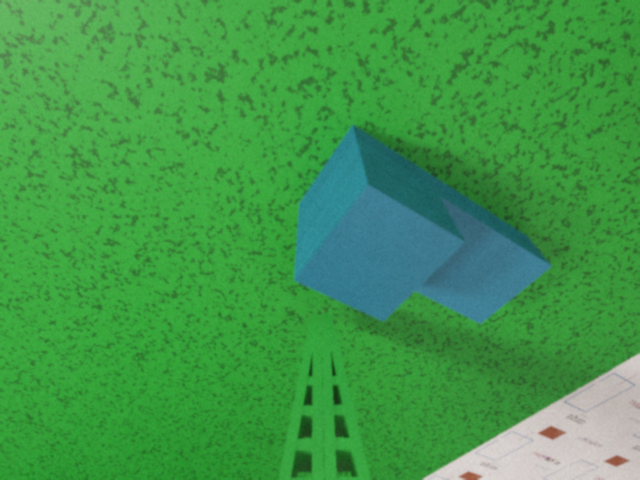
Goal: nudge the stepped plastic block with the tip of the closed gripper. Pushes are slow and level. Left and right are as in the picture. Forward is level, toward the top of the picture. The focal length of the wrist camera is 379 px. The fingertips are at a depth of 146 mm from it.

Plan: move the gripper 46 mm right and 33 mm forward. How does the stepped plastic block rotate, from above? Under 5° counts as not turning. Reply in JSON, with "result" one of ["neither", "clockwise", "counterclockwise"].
{"result": "counterclockwise"}

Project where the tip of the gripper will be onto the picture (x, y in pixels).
(458, 257)

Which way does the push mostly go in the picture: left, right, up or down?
right

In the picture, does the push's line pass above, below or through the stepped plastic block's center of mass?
Below it

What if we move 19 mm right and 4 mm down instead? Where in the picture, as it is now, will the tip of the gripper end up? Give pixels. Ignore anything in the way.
(370, 318)

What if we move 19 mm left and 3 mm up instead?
(270, 332)

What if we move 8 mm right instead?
(341, 325)

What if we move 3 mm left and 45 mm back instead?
(313, 394)

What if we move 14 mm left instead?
(284, 326)

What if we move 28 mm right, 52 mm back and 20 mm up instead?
(388, 446)
